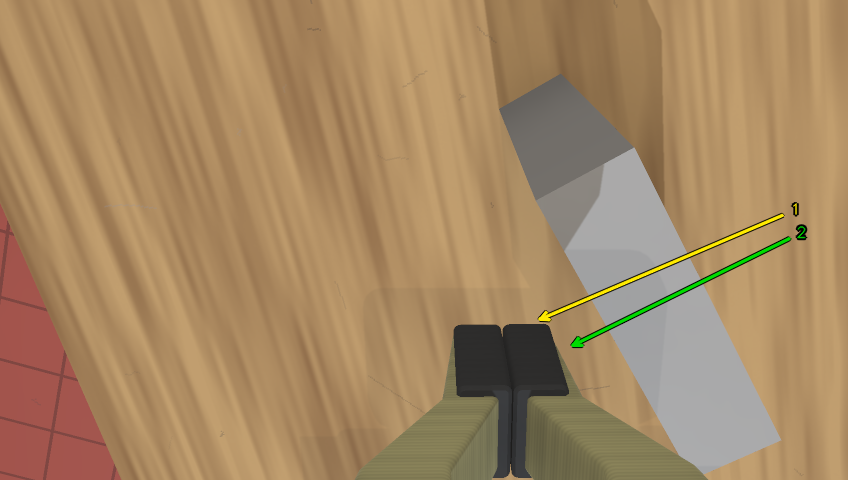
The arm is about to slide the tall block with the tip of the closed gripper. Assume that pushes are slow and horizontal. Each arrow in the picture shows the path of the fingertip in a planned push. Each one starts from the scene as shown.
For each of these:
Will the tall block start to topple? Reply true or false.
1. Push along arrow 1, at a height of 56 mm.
true
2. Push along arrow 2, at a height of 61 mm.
true
